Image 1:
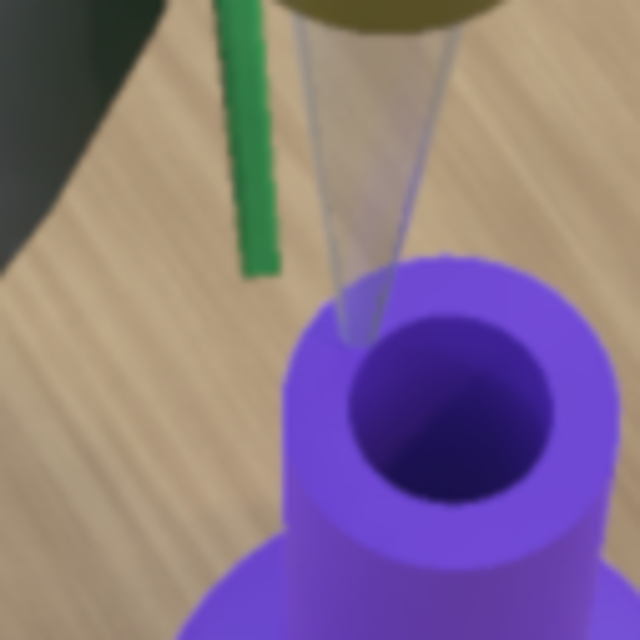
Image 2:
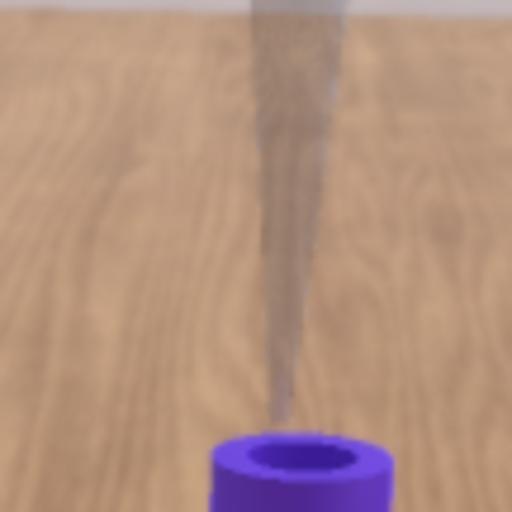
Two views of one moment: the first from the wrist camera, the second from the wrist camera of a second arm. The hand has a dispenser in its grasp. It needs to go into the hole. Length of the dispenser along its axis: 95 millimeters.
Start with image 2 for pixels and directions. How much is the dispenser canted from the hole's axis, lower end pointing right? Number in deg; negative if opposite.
-1
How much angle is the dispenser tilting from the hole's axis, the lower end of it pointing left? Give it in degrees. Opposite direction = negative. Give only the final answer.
1
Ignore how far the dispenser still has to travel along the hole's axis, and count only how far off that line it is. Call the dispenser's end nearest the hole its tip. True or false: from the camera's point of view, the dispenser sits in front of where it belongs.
False
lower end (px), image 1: [358, 331]
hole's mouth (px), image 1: [450, 408]
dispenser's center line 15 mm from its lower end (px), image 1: [368, 174]
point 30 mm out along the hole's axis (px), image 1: [472, 81]
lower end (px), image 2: [279, 421]
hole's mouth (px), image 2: [302, 456]
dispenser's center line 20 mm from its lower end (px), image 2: [290, 180]
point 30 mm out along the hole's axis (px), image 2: [314, 84]
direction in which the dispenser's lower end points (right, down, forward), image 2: [-0.03, 0.97, 0.24]
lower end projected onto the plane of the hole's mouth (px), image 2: [278, 441]
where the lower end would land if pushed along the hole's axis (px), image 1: [358, 347]
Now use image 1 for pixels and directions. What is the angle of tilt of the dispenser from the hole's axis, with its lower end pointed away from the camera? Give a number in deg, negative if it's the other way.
0
